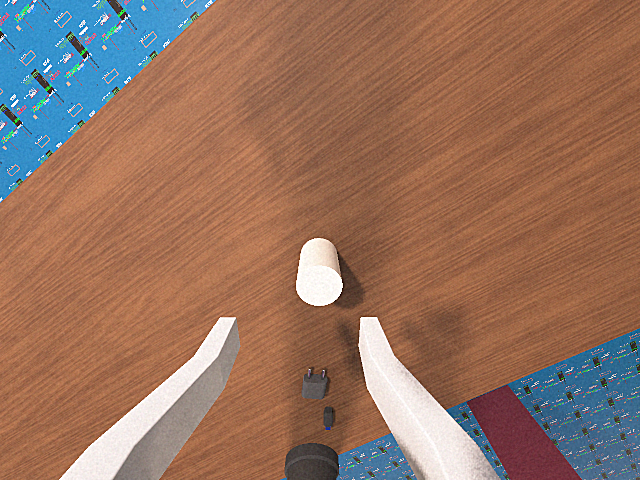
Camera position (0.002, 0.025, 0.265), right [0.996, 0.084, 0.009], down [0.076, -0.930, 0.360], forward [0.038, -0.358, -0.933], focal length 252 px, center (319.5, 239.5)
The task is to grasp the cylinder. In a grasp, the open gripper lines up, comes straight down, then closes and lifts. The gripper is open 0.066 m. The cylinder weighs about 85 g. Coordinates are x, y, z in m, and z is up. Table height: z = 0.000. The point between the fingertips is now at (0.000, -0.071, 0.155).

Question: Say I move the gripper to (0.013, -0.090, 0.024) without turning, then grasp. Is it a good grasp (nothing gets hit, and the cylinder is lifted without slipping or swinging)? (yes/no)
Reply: yes
